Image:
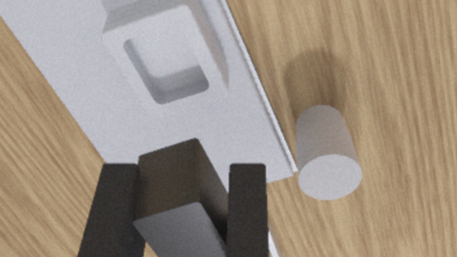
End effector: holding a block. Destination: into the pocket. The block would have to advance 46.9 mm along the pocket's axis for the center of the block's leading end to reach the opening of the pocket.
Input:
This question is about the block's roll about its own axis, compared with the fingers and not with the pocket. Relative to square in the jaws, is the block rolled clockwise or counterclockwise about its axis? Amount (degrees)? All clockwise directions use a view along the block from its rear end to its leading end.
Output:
19 degrees counterclockwise
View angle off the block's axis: 45 degrees
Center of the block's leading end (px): [185, 176]
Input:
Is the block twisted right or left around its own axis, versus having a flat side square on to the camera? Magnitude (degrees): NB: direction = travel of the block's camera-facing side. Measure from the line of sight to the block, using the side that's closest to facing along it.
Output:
23 degrees left
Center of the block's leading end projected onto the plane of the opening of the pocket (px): [193, 76]
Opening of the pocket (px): [167, 66]
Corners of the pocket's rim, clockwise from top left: [119, 42], [178, 21], [211, 89], [157, 106]
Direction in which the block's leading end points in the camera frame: [-0.08, -0.65, 0.75]
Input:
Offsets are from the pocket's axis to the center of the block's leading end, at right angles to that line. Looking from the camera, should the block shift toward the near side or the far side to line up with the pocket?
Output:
Near side
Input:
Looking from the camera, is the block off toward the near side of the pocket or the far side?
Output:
Far side
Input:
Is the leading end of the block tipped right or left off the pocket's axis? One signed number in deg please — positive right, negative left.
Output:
-3
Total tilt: 3 degrees
